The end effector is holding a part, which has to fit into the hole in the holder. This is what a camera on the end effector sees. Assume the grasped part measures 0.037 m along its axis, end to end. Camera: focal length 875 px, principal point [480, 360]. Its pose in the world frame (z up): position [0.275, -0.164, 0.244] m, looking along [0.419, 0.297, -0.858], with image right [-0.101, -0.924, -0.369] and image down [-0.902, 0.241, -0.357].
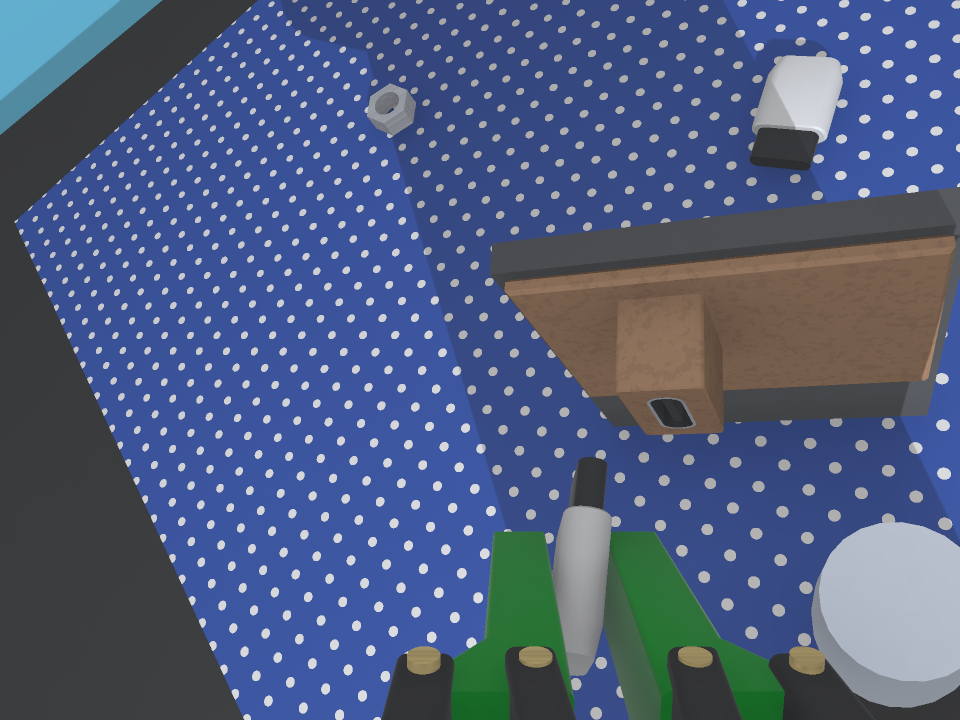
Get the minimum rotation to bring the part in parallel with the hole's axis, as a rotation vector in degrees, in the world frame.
[-2, -10, 1]
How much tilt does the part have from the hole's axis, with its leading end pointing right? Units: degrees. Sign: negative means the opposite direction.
+3
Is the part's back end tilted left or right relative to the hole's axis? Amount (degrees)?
Left, 3°
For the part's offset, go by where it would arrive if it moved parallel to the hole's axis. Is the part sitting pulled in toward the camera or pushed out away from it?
Pushed out away from the camera, 1.4 mm.
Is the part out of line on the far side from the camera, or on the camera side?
On the far side from the camera, 1.4 mm.
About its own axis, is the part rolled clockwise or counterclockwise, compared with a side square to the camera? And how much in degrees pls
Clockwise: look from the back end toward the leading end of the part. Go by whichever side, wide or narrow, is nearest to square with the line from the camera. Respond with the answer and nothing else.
Clockwise, 5°
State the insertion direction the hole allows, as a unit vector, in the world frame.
[0.98, -0.19, 0.00]
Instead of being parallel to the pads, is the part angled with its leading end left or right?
Right
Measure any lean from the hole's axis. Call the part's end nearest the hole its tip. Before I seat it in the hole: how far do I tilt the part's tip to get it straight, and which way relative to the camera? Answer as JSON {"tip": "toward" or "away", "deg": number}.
{"tip": "toward", "deg": 10}
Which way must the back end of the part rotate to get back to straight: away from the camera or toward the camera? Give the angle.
Away from the camera, 10°
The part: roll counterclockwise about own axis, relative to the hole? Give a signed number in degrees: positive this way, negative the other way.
-21
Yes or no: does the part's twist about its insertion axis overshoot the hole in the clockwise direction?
Yes
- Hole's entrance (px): [672, 413]
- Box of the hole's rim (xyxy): [650, 398, 692, 427]
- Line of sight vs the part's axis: 66°
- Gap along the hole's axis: 13.1 mm
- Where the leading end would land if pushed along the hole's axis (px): [590, 413]
